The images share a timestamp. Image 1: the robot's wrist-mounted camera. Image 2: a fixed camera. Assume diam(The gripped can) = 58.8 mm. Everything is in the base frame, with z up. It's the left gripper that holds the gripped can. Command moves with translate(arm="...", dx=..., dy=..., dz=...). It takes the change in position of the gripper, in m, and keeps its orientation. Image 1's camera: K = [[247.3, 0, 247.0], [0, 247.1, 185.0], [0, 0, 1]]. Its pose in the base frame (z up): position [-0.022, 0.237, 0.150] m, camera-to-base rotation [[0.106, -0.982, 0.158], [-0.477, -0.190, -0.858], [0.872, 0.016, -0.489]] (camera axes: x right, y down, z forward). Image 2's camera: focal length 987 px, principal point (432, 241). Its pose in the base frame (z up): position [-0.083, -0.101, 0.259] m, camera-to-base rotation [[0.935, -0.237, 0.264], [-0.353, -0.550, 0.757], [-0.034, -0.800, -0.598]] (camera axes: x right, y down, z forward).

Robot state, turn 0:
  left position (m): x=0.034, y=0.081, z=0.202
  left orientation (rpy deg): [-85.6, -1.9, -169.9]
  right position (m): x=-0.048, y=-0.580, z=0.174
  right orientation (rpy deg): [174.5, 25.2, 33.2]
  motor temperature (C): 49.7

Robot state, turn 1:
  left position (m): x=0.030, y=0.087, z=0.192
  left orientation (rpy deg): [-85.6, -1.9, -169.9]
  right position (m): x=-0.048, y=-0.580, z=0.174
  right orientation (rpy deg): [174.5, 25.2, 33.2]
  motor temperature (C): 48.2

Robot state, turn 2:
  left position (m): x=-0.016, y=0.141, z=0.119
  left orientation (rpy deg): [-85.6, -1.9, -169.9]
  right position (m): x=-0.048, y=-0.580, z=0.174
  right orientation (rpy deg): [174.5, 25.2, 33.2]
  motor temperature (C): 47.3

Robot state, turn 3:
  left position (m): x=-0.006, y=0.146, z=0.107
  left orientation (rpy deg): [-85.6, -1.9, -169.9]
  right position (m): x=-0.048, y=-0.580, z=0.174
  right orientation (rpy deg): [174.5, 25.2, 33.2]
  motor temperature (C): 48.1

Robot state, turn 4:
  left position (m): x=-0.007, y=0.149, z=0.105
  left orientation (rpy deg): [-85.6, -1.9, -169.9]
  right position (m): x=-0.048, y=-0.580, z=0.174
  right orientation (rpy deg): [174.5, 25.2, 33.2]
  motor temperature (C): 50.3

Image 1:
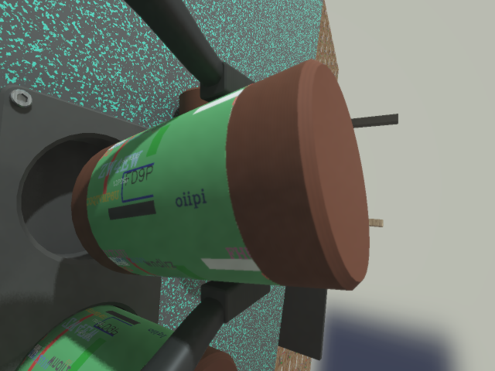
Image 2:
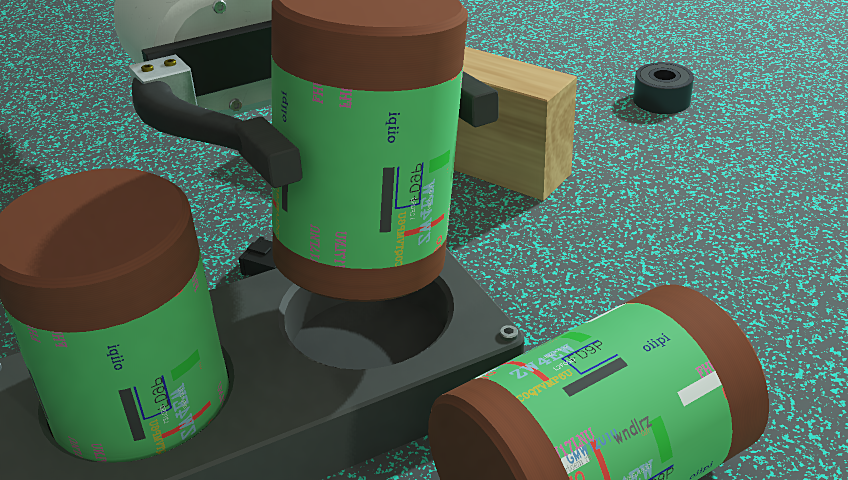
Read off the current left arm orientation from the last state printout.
[-85.6, -1.9, -169.9]
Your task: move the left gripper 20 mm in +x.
translate(arm="left", dx=0.020, dy=0.000, dz=0.000)
